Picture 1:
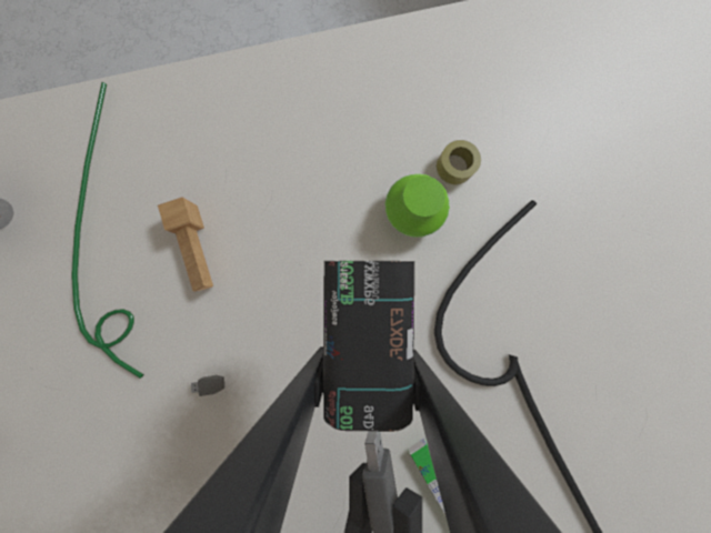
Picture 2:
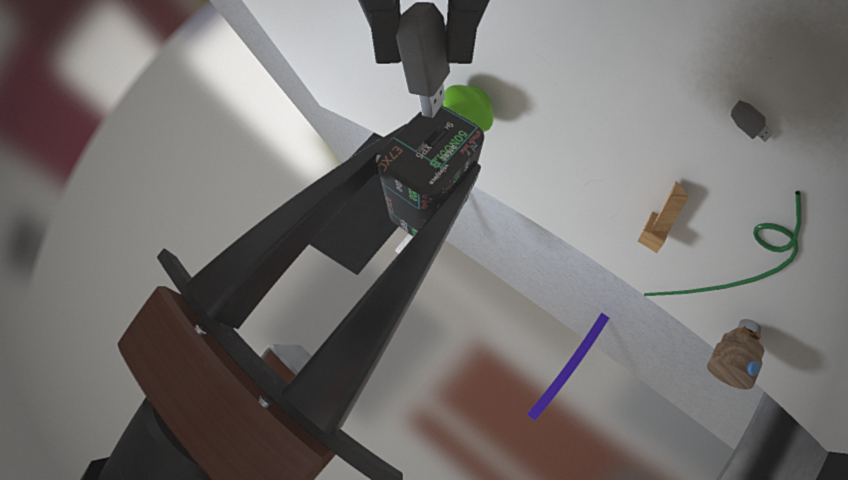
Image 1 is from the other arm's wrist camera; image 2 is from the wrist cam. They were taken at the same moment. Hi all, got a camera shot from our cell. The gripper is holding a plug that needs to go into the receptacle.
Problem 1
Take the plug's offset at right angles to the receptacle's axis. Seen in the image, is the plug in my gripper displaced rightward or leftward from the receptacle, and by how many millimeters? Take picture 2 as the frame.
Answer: Leftward, 1.6 mm

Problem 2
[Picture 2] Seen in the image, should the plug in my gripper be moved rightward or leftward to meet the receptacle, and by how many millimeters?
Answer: Rightward, 1.6 mm

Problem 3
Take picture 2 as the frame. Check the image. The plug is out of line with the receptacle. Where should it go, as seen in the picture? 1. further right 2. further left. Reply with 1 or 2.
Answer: 1

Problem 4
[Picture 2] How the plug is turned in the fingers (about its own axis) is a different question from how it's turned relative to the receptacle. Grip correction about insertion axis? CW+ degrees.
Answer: -25°

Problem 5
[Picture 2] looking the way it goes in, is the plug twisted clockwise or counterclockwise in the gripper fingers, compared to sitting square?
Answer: clockwise

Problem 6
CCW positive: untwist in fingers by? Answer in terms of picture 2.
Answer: +25°

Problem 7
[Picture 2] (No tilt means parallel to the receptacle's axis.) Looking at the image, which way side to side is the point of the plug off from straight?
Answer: Right

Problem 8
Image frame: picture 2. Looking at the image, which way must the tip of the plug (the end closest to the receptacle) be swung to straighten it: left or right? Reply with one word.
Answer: left

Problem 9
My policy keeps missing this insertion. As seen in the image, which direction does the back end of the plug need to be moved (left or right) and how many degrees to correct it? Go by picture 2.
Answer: Right, 8 degrees

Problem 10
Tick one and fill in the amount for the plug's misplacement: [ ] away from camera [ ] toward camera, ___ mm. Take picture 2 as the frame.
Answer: Away from camera, 1.2 mm

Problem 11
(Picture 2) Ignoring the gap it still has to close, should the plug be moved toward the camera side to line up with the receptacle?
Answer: Yes

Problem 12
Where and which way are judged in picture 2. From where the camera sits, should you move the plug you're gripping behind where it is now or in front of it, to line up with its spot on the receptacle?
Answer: In front

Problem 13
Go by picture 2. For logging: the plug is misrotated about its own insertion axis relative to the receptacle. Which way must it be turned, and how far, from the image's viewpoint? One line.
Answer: clockwise 13 degrees

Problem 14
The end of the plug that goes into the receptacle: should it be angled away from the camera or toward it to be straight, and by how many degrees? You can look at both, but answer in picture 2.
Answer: Away from the camera, 6°

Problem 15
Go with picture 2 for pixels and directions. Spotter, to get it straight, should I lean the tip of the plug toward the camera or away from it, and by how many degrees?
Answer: Away from the camera, 6°

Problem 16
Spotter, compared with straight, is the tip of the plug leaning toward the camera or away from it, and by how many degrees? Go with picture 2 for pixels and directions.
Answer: Toward the camera, 6°
